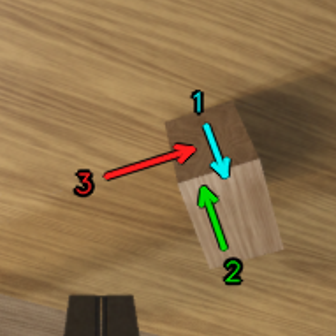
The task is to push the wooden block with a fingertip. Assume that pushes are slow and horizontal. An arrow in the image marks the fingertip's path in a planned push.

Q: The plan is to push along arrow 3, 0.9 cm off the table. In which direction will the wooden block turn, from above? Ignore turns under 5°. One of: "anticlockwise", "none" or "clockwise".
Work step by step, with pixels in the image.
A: The push goes from [106, 176] to [191, 149].
In the image, it goes mostly right.
The center of mass is at [221, 182]. Projected to the push's height, it's at [214, 161].
The push's line passes above the center of mass.
Pushing right, above the center of mass, turns it clockwise.
Answer: clockwise
